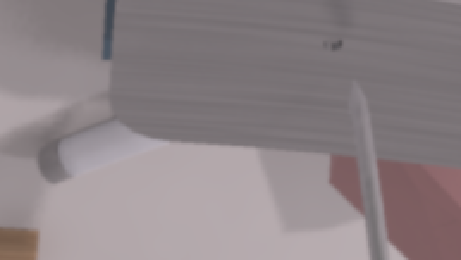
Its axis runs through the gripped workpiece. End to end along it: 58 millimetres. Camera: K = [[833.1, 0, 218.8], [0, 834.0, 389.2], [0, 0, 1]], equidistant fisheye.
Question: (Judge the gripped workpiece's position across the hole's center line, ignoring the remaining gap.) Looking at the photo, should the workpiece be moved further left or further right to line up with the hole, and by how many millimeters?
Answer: Further left, 2.5 mm

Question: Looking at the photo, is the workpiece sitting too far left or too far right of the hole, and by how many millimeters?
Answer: Too far right, 2.5 mm

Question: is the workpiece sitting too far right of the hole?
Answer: yes

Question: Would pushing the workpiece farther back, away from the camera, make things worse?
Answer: Yes

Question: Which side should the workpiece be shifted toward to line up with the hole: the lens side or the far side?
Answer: the lens side

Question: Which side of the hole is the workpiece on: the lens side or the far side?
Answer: the far side
